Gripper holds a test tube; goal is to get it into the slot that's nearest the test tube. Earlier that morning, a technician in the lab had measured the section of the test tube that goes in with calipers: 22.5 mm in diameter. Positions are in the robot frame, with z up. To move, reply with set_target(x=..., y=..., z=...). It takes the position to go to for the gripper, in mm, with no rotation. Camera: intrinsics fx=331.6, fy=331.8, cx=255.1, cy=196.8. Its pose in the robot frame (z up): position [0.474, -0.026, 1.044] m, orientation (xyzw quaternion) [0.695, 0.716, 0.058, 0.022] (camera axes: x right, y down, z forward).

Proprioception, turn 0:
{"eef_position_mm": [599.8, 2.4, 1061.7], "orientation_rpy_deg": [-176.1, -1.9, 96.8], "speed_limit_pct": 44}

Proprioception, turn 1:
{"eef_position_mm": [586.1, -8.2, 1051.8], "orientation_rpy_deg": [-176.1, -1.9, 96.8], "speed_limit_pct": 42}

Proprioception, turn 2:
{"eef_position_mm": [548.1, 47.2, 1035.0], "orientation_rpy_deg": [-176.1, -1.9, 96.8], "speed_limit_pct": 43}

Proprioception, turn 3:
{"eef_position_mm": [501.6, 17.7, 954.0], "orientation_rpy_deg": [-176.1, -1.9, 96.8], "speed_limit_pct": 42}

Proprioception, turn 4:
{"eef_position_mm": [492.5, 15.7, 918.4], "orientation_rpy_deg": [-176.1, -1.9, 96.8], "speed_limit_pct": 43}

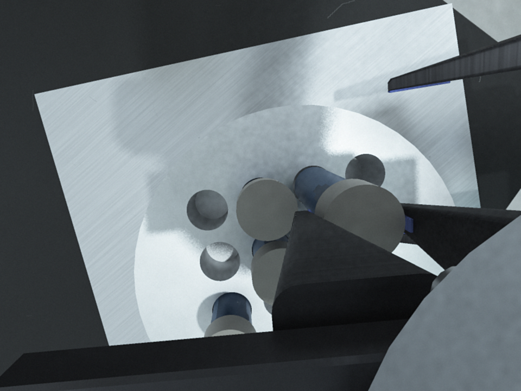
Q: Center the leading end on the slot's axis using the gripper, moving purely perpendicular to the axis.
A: set_target(x=492.5, y=15.4, z=918.4)
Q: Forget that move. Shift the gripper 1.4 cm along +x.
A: set_target(x=506.5, y=15.7, z=918.4)
